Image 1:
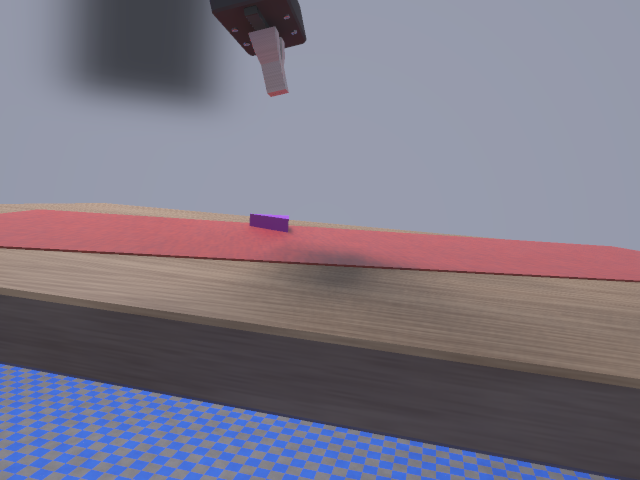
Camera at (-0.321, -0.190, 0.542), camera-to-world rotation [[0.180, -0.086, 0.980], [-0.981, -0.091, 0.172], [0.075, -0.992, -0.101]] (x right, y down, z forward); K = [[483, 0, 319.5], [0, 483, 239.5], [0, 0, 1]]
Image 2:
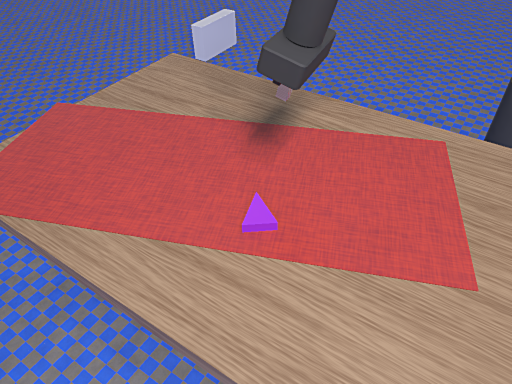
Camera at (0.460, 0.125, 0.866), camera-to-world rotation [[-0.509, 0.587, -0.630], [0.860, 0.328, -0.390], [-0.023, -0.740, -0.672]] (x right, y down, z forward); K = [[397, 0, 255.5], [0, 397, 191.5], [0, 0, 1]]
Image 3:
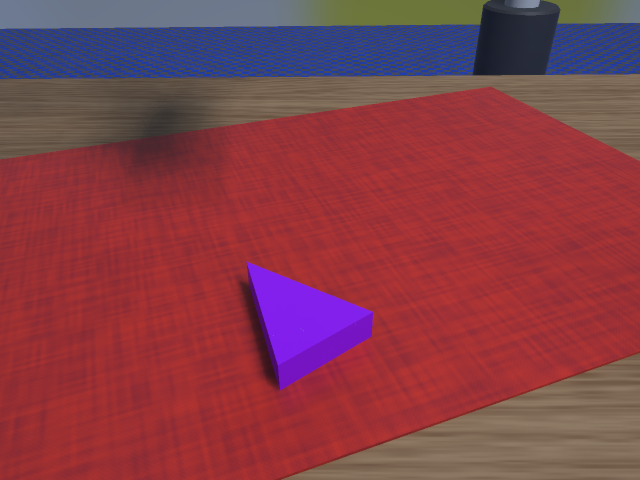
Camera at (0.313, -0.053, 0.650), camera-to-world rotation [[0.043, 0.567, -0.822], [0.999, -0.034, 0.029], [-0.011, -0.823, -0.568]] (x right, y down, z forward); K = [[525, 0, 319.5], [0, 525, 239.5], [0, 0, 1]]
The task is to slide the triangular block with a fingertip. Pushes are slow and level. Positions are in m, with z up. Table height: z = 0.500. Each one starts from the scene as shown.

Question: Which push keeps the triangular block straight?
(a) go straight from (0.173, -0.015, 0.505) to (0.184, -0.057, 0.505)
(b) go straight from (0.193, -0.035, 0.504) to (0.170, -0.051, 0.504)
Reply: (b)

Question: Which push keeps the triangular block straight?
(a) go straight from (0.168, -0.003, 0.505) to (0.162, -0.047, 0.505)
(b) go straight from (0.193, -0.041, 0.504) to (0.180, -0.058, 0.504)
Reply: (a)

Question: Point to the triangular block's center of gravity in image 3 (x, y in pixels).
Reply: (298, 321)

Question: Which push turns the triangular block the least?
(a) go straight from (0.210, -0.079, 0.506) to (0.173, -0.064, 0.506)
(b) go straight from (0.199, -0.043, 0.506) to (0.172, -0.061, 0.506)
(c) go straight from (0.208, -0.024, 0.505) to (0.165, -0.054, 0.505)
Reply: (c)

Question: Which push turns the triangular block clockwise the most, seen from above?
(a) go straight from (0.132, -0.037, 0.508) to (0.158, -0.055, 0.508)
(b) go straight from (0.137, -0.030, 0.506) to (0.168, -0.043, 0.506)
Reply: (b)

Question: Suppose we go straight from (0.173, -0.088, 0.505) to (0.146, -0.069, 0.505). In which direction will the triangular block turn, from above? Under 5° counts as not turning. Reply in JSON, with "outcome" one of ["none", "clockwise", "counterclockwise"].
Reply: {"outcome": "clockwise"}

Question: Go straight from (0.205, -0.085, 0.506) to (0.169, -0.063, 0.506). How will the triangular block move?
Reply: It slides, and turns counterclockwise by about 15° (seen from above).

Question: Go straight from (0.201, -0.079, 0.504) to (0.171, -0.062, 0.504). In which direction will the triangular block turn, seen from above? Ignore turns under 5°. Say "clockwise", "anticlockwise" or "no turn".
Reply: anticlockwise

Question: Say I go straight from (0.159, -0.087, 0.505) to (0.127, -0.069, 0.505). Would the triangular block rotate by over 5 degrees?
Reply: Yes

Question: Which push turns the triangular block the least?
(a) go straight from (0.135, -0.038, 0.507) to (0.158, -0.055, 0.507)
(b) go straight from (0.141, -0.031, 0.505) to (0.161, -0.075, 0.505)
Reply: (a)
